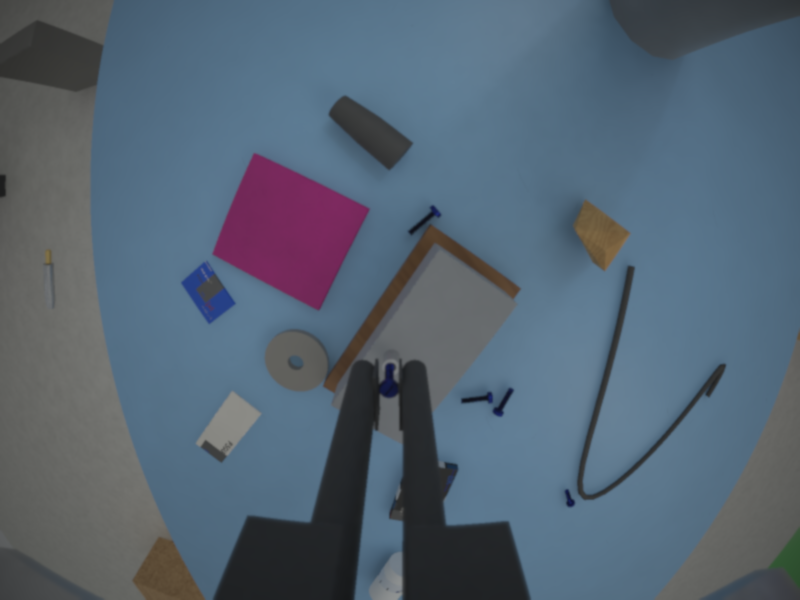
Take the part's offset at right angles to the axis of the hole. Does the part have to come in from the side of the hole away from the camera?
No
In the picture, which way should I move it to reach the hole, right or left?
right
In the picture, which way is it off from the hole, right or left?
left
